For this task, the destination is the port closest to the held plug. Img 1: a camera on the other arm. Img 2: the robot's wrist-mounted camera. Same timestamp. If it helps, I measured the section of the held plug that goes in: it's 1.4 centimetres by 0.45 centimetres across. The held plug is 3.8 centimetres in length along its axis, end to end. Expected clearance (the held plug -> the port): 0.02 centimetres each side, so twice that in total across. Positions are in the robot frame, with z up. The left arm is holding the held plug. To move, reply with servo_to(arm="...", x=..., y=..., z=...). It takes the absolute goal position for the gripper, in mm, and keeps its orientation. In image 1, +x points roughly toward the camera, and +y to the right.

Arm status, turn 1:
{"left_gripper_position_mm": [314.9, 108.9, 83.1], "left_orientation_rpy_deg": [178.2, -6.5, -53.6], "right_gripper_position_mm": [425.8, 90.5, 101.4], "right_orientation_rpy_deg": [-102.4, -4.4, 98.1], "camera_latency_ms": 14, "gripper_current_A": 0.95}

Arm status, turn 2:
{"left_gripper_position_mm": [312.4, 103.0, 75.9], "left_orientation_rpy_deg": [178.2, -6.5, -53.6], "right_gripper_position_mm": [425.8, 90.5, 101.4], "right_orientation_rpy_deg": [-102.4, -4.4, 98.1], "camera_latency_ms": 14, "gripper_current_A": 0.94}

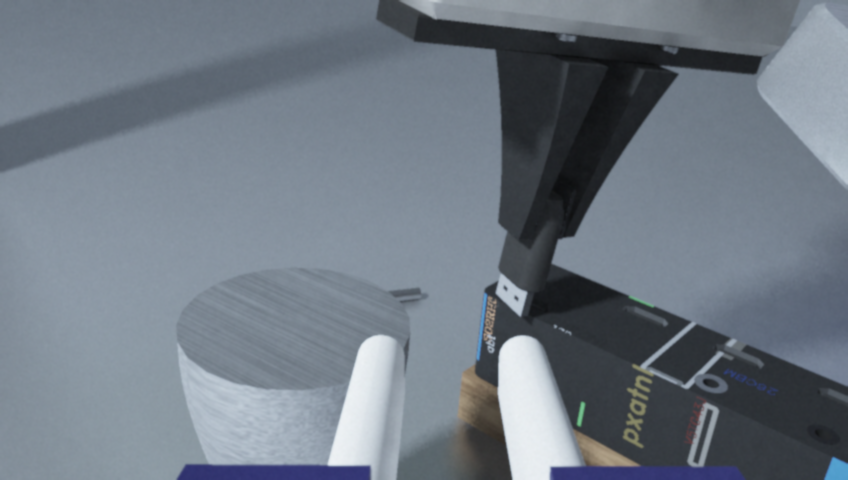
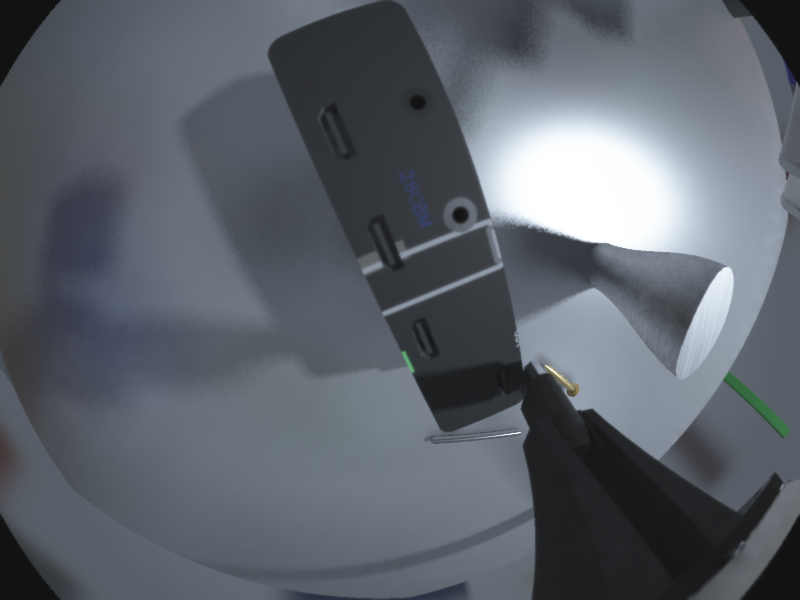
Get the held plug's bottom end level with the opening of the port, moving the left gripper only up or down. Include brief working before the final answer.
Now at [312.4, 103.0, 75.9]
Move by [0.0, 0.0, -1.4]
x: 312.4 + 0.0 = 312.4
y: 103.0 + 0.0 = 103.0
z: 75.9 - 1.4 = 74.5
=> servo_to(arm="left", x=312.4, y=103.0, z=74.5)

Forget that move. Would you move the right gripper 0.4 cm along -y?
servo_to(arm="right", x=425.8, y=86.5, z=101.4)
